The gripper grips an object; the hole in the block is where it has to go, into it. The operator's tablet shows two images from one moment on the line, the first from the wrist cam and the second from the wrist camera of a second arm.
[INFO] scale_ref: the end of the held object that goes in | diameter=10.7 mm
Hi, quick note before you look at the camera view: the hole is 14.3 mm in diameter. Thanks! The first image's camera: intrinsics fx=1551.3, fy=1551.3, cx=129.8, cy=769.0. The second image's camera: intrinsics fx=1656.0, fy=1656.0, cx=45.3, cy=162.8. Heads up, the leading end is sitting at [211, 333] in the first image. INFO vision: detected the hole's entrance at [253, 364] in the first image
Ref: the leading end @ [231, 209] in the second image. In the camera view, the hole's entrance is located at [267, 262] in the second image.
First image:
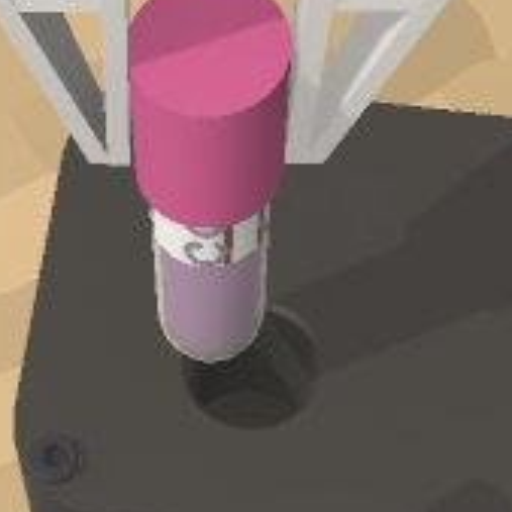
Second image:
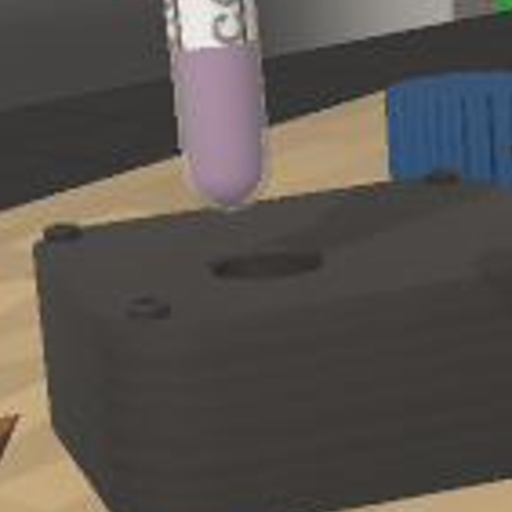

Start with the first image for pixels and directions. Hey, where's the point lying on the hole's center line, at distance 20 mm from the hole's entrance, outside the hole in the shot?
[262, 259]
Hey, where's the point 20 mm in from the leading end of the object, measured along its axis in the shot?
[210, 220]
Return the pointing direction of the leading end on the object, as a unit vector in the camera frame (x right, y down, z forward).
[0.06, 0.25, 0.97]
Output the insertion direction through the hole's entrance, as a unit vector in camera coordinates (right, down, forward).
[0.03, 0.25, 0.97]
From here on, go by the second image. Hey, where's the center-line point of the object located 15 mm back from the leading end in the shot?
[218, 89]
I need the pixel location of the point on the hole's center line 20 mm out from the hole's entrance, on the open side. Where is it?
[254, 104]
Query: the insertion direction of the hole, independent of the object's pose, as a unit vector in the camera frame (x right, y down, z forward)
[0.10, 0.98, 0.18]
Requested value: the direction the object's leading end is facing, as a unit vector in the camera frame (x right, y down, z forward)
[0.12, 0.97, 0.20]
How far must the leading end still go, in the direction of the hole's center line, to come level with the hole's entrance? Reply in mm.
7.7 mm
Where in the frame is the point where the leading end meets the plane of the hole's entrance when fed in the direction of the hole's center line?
[236, 270]
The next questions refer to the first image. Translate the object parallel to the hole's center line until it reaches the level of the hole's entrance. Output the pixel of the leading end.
[209, 371]
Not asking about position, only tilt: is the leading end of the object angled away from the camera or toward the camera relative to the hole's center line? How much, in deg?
1° away
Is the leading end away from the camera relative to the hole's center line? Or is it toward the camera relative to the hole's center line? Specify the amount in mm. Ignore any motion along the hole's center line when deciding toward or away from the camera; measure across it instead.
1.0 mm toward
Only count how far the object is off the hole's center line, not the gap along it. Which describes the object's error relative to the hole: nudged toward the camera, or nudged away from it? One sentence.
It's nudged toward the camera.
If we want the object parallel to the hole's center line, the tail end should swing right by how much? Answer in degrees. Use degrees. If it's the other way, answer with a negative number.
1
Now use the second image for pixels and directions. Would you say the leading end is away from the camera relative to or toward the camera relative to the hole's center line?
Toward
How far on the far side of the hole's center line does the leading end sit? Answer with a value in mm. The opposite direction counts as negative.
-2.8
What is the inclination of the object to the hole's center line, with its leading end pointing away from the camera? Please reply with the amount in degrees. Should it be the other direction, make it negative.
1
